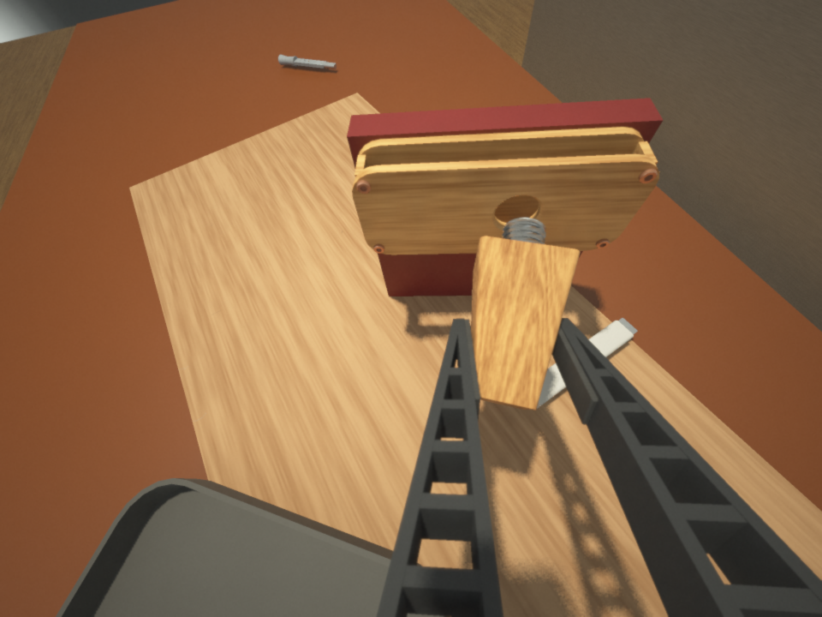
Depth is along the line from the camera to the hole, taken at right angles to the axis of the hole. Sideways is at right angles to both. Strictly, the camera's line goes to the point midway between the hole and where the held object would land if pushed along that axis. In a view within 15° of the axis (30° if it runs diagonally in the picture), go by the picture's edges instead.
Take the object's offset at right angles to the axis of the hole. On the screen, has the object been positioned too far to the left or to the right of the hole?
It has been positioned too far to the right.

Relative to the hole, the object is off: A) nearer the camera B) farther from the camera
B

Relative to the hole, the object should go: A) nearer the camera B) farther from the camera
A

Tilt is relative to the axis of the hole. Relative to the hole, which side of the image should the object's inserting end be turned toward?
Left

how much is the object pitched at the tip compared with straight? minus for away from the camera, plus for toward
+8°

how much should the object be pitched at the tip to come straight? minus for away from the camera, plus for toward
-8°
